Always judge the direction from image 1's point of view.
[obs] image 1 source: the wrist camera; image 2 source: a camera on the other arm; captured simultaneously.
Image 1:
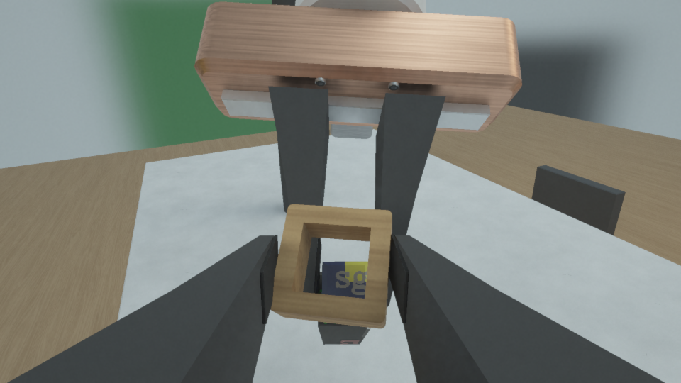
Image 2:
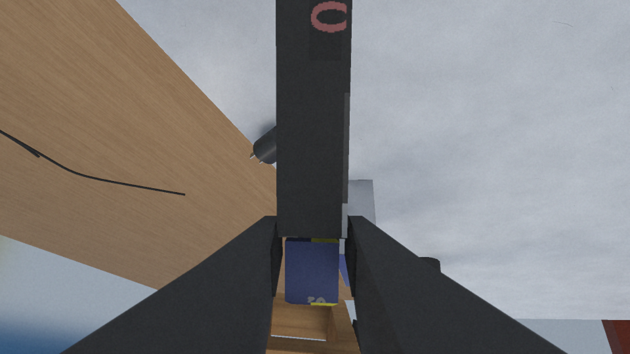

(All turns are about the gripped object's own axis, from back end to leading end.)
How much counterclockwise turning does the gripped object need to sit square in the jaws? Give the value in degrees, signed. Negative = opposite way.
8
